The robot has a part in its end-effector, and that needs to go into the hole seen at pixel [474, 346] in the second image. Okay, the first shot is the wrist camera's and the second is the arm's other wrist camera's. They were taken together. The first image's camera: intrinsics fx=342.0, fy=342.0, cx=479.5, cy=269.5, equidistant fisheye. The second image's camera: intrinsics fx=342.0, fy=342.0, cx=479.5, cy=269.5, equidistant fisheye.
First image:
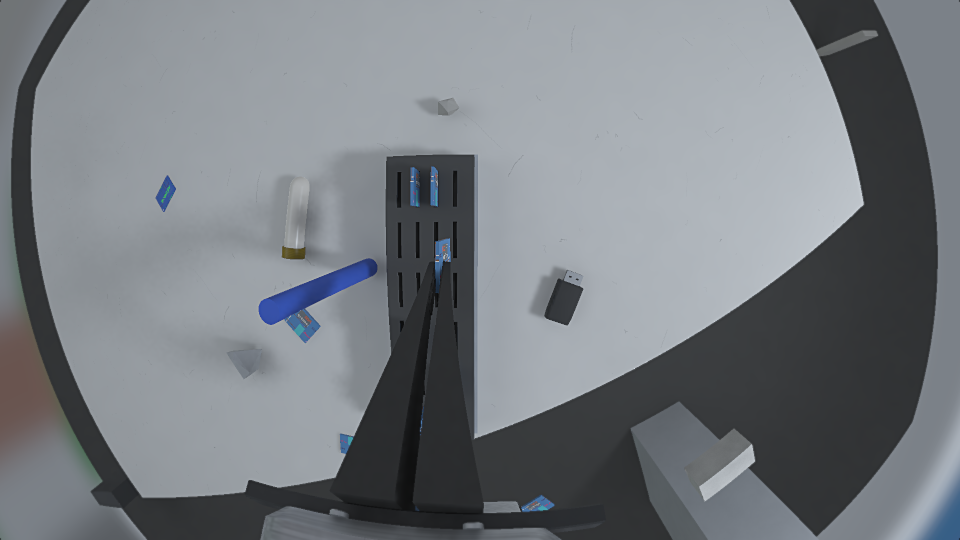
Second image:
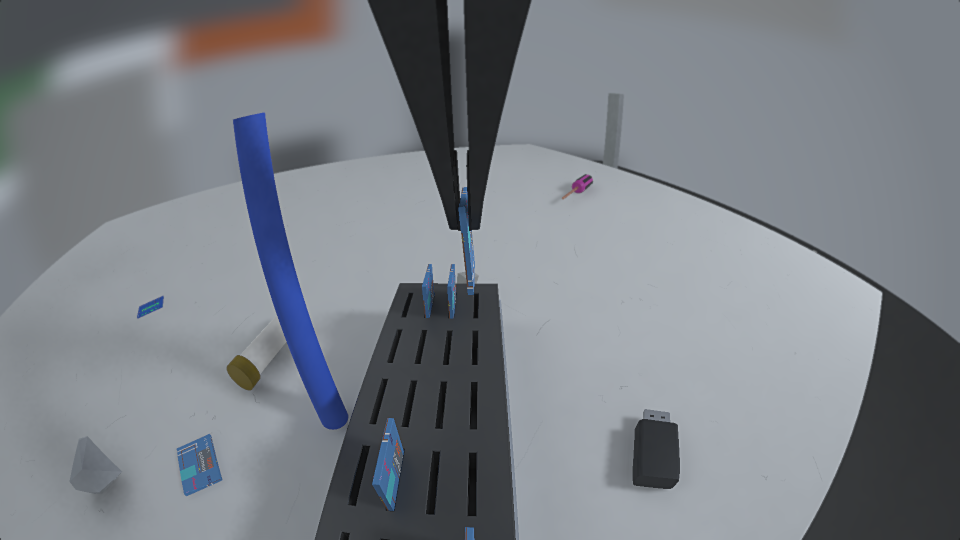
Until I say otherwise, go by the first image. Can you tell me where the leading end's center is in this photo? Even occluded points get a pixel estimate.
[448, 260]
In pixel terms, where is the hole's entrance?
[454, 239]
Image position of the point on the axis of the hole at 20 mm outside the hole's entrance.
[452, 241]
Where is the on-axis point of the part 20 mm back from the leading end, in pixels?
[442, 264]
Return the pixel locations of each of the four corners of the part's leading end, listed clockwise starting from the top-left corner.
[446, 238], [450, 238], [450, 281], [446, 281]
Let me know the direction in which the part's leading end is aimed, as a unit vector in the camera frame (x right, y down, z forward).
[0.07, -0.14, 0.99]
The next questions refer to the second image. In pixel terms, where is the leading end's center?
[471, 278]
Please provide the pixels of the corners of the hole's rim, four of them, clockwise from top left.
[472, 330], [477, 330], [477, 364], [471, 364]
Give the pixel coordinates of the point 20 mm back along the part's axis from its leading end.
[466, 228]
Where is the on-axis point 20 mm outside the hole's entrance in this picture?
[474, 311]
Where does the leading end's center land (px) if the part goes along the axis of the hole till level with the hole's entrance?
[473, 359]
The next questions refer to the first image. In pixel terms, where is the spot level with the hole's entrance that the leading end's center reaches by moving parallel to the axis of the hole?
[453, 253]
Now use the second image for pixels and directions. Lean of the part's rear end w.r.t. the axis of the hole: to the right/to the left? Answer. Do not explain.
left
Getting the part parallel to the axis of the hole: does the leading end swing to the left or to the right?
left
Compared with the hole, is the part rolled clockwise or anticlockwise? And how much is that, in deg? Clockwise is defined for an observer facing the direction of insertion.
0°
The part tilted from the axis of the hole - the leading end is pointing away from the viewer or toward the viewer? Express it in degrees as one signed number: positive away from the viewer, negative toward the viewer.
0
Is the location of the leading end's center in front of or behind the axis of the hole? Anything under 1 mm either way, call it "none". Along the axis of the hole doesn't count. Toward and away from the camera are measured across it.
in front
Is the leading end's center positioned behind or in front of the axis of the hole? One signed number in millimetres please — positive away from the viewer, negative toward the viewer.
-9.1
